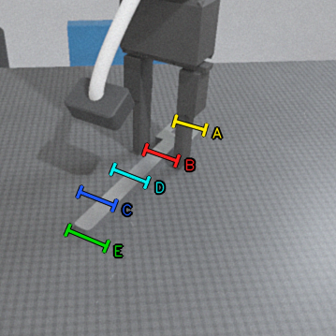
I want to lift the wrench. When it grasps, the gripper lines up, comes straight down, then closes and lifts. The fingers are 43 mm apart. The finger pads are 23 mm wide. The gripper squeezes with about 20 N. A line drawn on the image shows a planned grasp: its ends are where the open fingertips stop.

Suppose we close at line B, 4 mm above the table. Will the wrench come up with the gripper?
Yes
